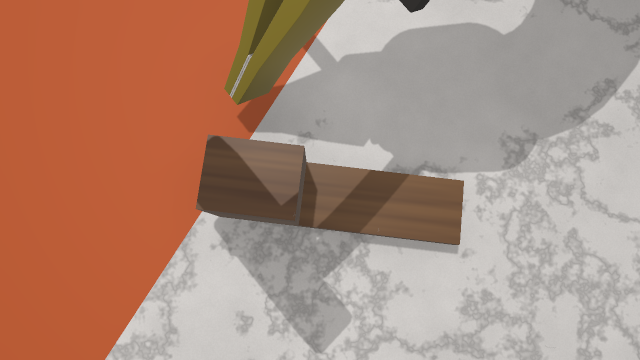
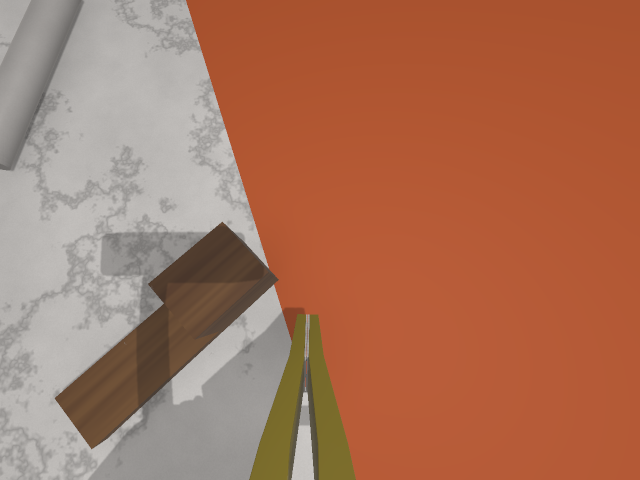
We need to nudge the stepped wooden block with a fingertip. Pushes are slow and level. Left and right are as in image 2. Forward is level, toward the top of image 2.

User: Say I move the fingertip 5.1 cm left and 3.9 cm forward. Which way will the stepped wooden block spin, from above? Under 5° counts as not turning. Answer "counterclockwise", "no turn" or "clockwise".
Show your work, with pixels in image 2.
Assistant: The push goes from (307, 331) to (219, 260).
In image 2, it goes mostly left.
The center of mass is at (198, 307).
The push's line passes above the center of mass.
Pushing left, above the center of mass, turns it counterclockwise.
Answer: counterclockwise
